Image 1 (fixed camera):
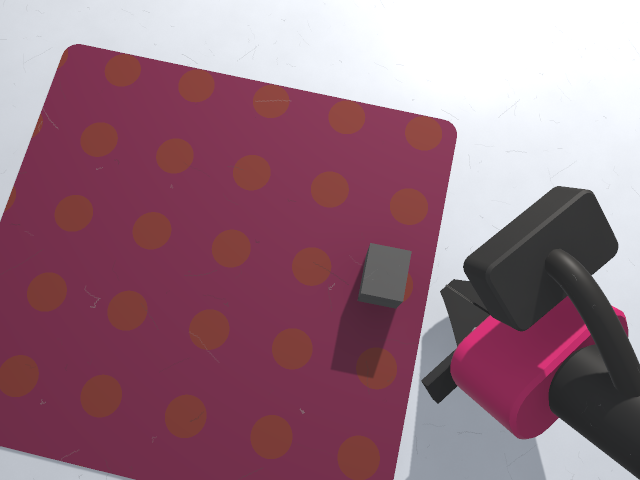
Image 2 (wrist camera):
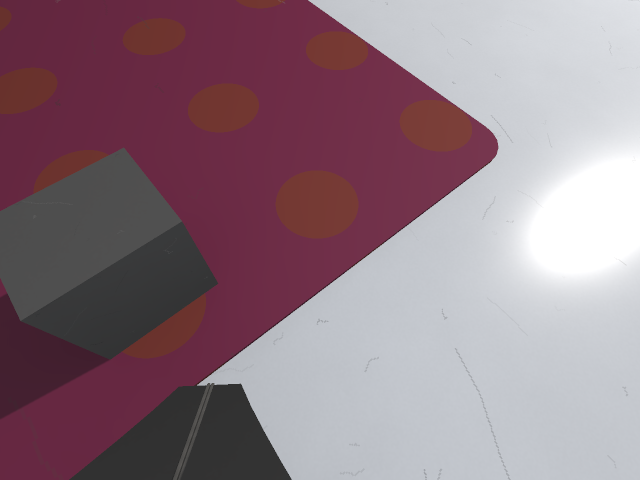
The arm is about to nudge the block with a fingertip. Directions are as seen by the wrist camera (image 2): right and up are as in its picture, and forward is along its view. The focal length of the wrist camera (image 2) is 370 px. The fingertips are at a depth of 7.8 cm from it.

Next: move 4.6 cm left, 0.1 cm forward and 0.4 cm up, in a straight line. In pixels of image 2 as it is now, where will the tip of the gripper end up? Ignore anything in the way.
(4, 388)

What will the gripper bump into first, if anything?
Nothing
